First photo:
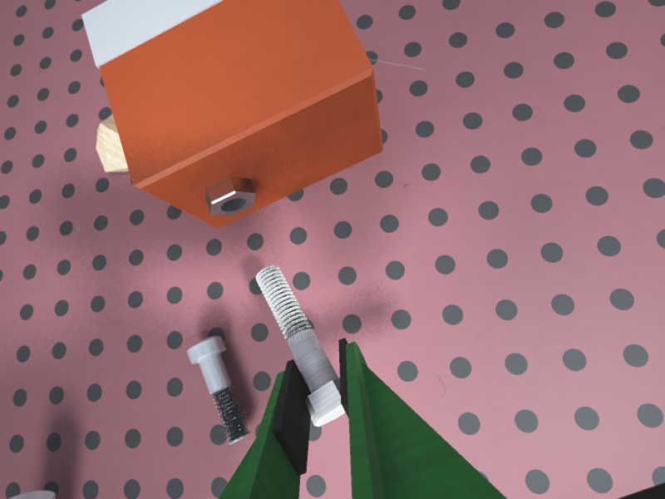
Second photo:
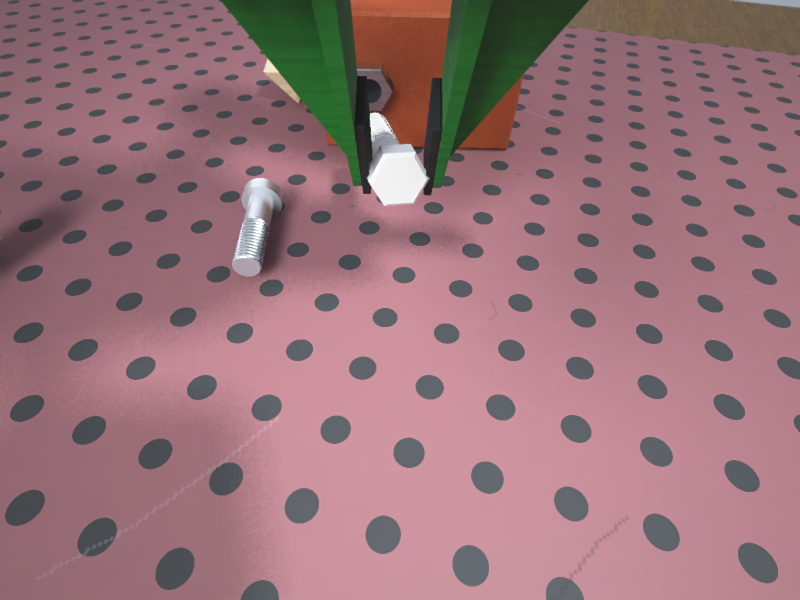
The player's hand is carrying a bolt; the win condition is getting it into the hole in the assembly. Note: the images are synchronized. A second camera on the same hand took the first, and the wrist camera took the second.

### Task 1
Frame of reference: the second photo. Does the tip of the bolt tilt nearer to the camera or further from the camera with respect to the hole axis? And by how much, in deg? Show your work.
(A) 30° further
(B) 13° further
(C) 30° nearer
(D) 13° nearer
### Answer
Tip at (375, 125)
30 mm back along its center line: (390, 159)
If it were straight, that would be at (370, 181)
The difference has a component of 22.5 px nearer to the camera
At about 3.39 px/mm, that's 22.5 / 3.39 = 6.6 mm
Its tail end leans asin(6.6 / 30) = 13° that way, so its tip points further from the camera
Answer: B
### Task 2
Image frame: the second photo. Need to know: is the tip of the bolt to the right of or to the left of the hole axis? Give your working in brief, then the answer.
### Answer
Tip at (375, 125), hole at (369, 91)
Gap along the axis ≈ 25.4 mm
Pushed straight in, it lands at (378, 89)
Its miss has a component of 8.4 px to the right
Scale that way ≈ 2.92 px/mm
Offset = 8.4 / 2.92 = 2.9 mm
Answer: Right
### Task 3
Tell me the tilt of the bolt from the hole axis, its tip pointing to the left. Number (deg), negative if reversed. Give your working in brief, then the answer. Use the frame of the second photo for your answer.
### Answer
Tip at (375, 125)
30 mm back along its center line: (390, 159)
If it were straight, that would be at (370, 181)
The difference has a component of 17.3 px to the right
At about 3.87 px/mm, that's 17.3 / 3.87 = 4.5 mm
Its tail end leans asin(4.5 / 30) = 9° that way, so its tip points to the left
Answer: 9
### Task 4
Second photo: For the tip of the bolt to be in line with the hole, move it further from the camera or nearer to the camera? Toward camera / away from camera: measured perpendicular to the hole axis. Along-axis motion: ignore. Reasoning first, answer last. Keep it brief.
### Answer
The second photo: tip at (375, 125), hole at (369, 91)
The first photo: tip at (267, 273), hole at (233, 205)
Let g be the gap along the axis, d the offset away from the second photo's camera, and s the offset to the right in the second photo
s ≈ 2.9 mm
In the second photo it looks 9.2 mm out along the axis: 0.4 g + 0.91 d - 0.02 s = 9.2
In the first photo it looks 22.2 mm out along the axis: 0.9 g + 0.43 d - 0.08 s = 22.2
Solving: g = 25.4 mm, d = -1.0 mm
Answer: Further
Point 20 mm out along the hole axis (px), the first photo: (253, 261)
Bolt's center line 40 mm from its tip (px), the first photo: (330, 395)
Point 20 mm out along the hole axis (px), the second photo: (366, 119)
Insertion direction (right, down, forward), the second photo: [0.01, -0.75, 0.66]
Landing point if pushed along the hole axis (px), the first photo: (241, 200)
